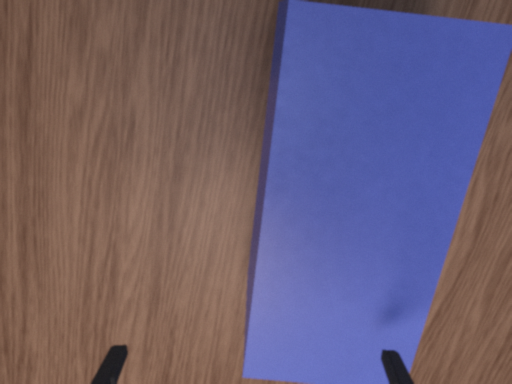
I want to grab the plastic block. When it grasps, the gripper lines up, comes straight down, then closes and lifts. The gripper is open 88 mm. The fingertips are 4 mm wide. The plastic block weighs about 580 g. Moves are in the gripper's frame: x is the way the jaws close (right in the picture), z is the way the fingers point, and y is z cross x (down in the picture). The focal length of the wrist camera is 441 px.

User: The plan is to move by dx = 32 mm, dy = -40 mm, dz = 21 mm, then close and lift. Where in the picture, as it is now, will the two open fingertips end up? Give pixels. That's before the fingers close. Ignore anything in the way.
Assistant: (222, 219) and (470, 224)

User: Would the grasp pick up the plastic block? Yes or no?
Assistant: Yes
